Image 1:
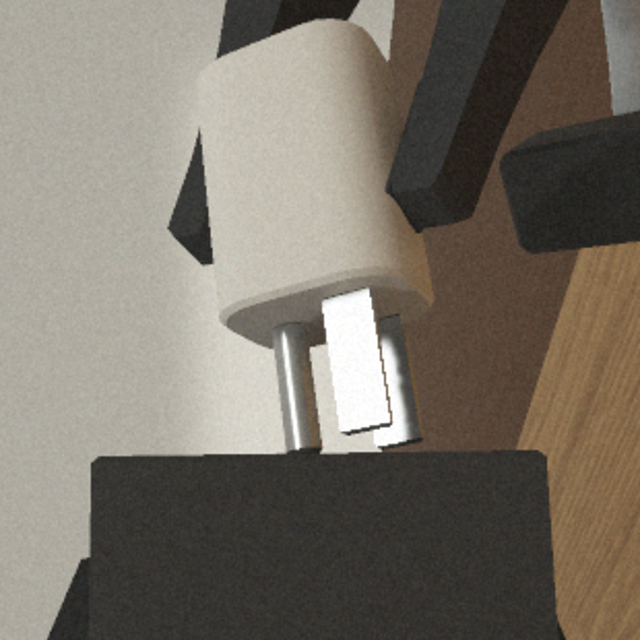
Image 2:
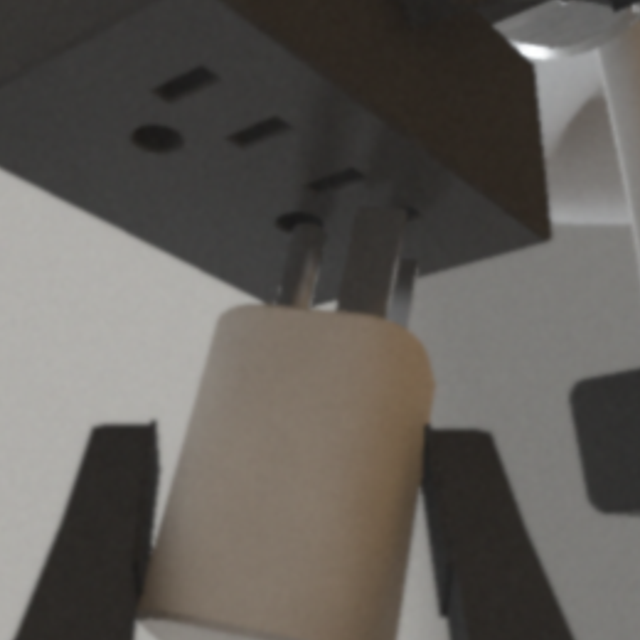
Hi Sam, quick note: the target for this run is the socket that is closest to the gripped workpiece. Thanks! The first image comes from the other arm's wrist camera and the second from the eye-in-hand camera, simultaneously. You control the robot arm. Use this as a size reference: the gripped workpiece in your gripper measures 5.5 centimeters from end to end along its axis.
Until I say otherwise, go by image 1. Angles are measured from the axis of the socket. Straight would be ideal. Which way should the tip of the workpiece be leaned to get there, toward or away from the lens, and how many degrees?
Away from the lens, 9°
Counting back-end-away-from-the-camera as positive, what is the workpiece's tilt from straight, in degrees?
9 degrees
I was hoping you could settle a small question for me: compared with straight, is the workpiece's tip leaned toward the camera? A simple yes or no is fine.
Yes
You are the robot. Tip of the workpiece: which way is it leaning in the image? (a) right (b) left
a
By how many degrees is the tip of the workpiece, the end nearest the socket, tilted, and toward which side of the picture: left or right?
6° to the right
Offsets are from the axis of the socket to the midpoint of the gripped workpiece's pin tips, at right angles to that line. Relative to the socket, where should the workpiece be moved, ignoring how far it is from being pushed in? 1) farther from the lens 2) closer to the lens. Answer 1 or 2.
1
